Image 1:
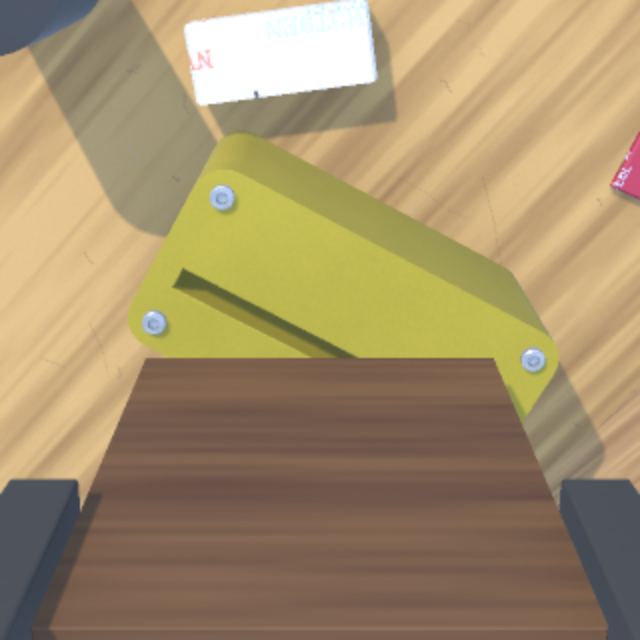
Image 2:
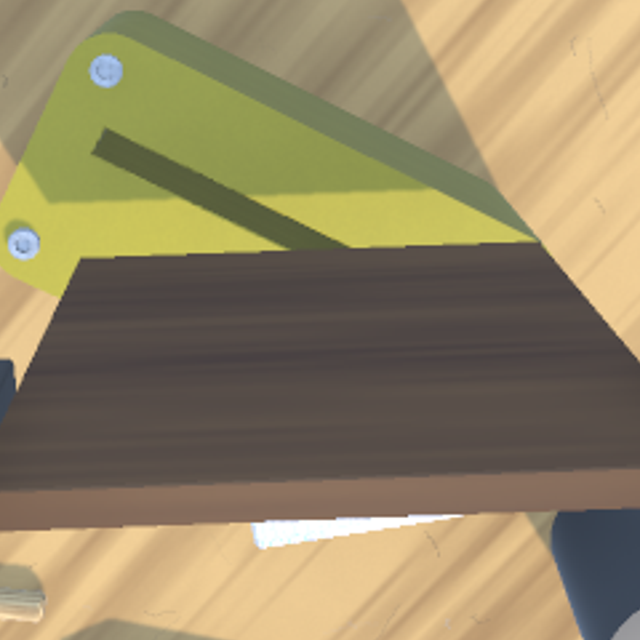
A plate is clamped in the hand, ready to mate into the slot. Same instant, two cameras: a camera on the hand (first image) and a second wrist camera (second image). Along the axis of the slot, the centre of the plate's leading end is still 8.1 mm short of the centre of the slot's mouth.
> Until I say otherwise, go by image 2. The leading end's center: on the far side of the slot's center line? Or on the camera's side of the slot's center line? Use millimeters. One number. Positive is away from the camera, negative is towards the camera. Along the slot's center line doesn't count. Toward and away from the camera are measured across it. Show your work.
Image 2: leading end at (309, 262), slot at (298, 238)
Image 1: leading end at (319, 367), slot at (326, 354)
Let g be the gap along the axis, d the offset away from image 2's camera, and s the offset to the right in image 2
s ≈ 1.1 mm
In image 2 it looks 3.6 mm out along the axis: 0.28 g + 0.96 d - 0.01 s = 3.6
In image 1 it looks 2.4 mm out along the axis: 0.43 g - 0.9 d + 0.09 s = 2.4
Solving: g = 8.2 mm, d = 1.4 mm
Answer: 1.4
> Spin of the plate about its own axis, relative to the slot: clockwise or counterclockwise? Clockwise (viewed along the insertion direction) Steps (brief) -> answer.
Across its leading end, its midline runs from (81, 271) to (538, 254)
Matched to the slot, that would run from (102, 162) to (508, 358)
So it's rolled about 29° counterclockwise
Answer: Counterclockwise
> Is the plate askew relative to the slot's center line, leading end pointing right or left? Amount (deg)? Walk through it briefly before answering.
Leading end at (309, 262)
50 mm back along its center line: (334, 417)
If it were straight, that would be at (334, 417)
The difference has a component of 0.0 px right
At about 10.31 px/mm, that's 0.0 / 10.31 = 0.0 mm
Its tail end leans asin(0.0 / 50) = 0° that way
Answer: 0°
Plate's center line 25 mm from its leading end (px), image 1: (319, 441)
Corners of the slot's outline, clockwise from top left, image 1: (183, 269), (474, 417), (463, 434), (173, 288)
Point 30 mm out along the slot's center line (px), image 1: (327, 438)
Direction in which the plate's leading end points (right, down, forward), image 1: [0.00, -0.23, 0.97]
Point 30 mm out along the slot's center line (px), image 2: (307, 308)
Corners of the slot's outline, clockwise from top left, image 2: (104, 128), (496, 318), (482, 342), (92, 154)
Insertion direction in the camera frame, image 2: [-0.01, -0.24, 0.97]
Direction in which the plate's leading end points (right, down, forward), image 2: [-0.01, -0.24, 0.97]
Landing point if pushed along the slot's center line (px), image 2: (307, 246)
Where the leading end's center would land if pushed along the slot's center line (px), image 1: (319, 348)
